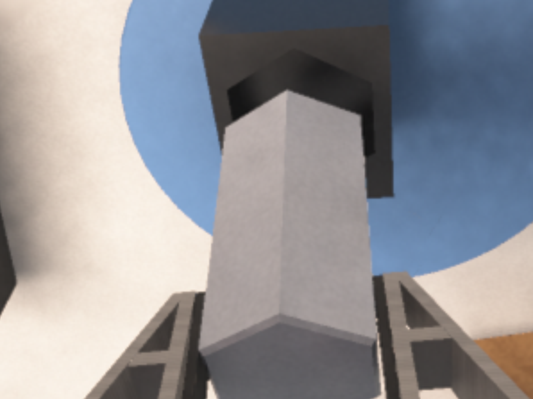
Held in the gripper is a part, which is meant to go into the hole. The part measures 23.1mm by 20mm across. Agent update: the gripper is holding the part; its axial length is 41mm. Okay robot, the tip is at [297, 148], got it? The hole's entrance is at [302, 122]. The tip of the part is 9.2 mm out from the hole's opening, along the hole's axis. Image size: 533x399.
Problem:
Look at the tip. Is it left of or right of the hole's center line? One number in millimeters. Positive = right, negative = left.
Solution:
0
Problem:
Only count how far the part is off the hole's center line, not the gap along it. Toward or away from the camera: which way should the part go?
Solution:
Away from the camera
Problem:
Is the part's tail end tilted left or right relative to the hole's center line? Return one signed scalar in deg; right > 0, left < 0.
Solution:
5
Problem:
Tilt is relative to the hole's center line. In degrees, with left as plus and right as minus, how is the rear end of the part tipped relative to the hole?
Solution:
-5°
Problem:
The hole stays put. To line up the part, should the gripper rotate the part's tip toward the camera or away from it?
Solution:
Rotate the tip 6° away from the camera.
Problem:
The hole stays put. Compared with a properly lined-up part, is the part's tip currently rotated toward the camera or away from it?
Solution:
The tip is rotated 6° toward the camera.
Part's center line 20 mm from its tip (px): [295, 245]
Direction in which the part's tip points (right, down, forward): [0.01, -0.71, 0.71]
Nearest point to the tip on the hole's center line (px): [298, 154]
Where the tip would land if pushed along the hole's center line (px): [301, 116]
